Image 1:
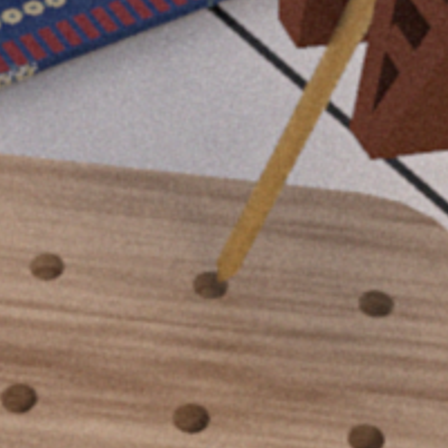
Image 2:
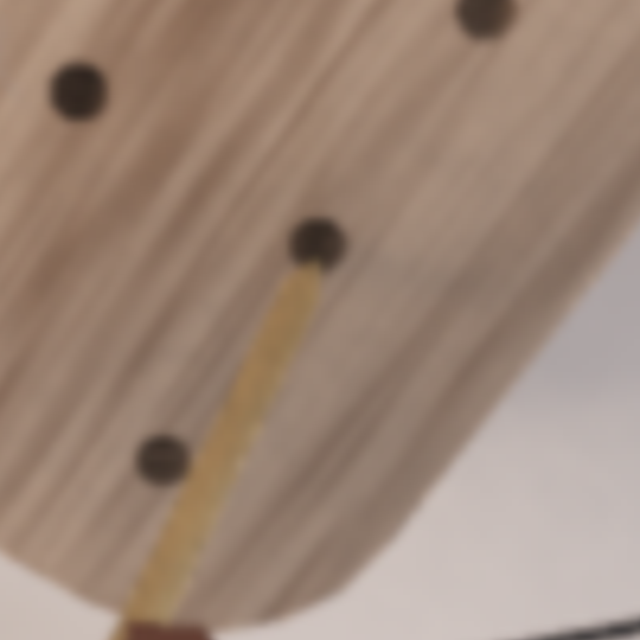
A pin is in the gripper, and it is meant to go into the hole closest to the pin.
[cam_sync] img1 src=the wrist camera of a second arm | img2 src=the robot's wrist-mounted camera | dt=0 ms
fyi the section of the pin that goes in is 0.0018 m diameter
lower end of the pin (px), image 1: (219, 281)
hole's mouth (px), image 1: (210, 285)
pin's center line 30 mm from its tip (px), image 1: (326, 76)
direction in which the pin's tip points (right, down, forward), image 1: [-0.20, 0.59, 0.78]
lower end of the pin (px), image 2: (315, 262)
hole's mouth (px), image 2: (317, 245)
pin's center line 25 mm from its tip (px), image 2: (172, 561)
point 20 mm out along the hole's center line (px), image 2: (347, 447)
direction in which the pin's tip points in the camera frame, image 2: [0.23, -0.65, 0.72]
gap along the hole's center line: 0.2 mm
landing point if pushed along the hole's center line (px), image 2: (314, 260)
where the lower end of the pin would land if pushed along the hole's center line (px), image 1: (219, 283)
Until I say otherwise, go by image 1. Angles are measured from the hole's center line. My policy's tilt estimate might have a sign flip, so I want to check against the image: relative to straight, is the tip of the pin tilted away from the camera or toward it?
The tip is tilted away from the camera.
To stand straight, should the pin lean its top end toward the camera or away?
away
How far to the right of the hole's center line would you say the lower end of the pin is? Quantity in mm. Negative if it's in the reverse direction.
0.7
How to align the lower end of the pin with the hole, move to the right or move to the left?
left
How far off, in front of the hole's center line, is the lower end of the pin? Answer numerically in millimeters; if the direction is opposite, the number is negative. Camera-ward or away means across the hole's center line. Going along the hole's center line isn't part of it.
-0.3
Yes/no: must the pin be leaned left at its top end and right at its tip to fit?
yes
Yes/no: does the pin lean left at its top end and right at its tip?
no
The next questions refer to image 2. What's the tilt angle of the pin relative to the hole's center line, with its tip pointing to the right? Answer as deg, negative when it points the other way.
17
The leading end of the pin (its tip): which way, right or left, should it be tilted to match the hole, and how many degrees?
Left, 17°
